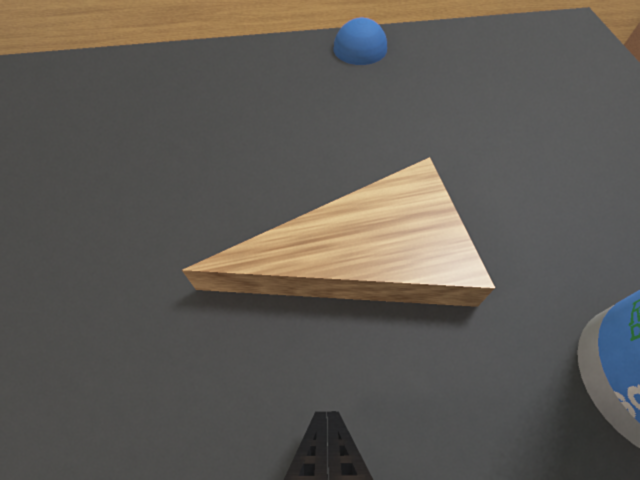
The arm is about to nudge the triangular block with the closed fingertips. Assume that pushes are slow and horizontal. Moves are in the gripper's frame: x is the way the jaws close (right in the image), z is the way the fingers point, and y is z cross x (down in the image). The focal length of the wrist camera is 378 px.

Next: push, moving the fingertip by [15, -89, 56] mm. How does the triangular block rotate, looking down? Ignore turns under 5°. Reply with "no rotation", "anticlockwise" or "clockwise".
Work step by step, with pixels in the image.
The push goes from [327, 421] to [351, 197].
In the image, it goes mostly up.
The center of mass is at [368, 244]. Projected to the push's height, it's at [369, 240].
The push's line passes left of the center of mass.
Pushing up, left of the center of mass, turns it clockwise.
Answer: clockwise

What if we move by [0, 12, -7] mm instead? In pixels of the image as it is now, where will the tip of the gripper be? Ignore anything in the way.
[327, 465]
